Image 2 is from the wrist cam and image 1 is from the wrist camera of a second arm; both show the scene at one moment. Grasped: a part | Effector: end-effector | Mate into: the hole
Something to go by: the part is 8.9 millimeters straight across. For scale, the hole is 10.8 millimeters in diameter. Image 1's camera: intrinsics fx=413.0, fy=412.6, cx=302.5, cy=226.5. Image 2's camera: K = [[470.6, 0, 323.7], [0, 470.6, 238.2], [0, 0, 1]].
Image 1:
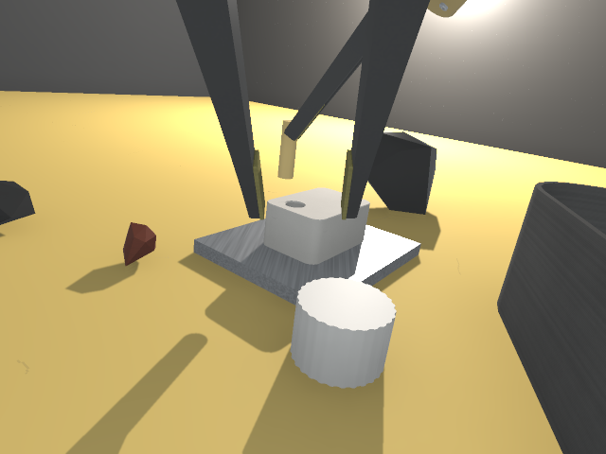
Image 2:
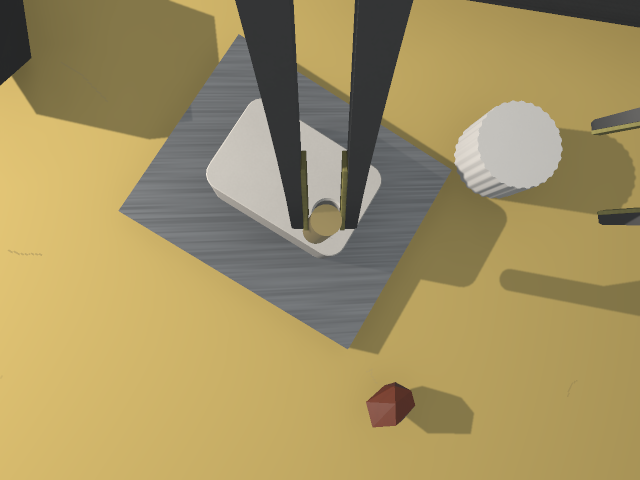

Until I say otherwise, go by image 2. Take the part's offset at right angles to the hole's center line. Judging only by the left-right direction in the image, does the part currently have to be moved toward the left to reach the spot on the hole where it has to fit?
No

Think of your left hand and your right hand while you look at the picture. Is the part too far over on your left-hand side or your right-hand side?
It's too far over on the left-hand side.

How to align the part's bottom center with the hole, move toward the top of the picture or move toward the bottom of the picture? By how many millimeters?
8 mm up

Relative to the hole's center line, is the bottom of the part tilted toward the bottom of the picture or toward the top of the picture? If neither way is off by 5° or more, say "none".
none
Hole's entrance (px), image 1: (294,204)
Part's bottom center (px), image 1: (285,177)
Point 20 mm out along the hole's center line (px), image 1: (298,169)
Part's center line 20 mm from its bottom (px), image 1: (288,142)
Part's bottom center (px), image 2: (315,230)
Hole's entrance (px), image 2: (327,214)
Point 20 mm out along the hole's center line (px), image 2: (335,206)
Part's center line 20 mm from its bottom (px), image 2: (321,224)
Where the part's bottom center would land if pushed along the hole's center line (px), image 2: (312,234)
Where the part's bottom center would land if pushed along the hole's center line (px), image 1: (283,199)
